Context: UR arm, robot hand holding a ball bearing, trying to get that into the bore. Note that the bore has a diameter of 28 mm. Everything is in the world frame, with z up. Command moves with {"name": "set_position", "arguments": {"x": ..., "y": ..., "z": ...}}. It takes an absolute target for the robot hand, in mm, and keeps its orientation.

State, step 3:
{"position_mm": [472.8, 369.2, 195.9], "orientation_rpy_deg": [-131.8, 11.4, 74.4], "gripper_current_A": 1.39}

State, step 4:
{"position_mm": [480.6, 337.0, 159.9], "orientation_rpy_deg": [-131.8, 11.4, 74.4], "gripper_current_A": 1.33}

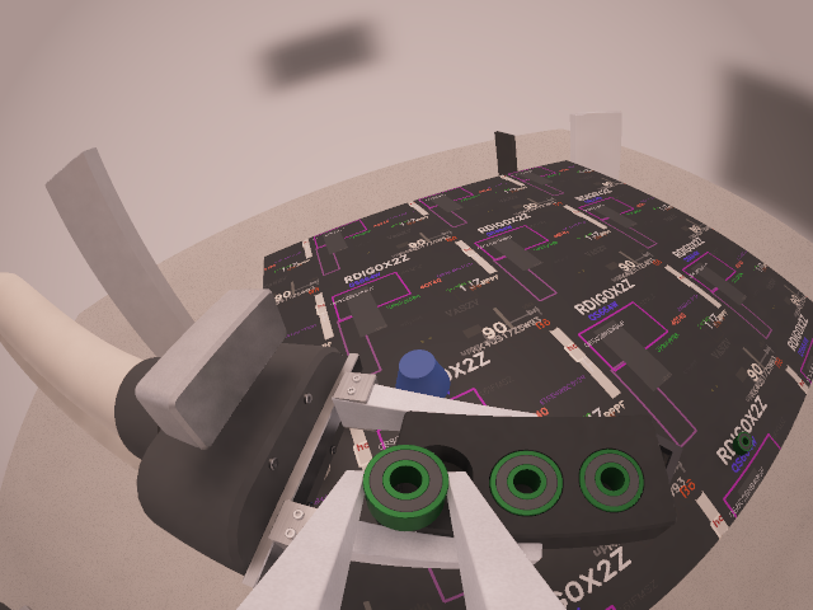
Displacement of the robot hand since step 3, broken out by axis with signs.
[7.8, -32.2, -36.0]
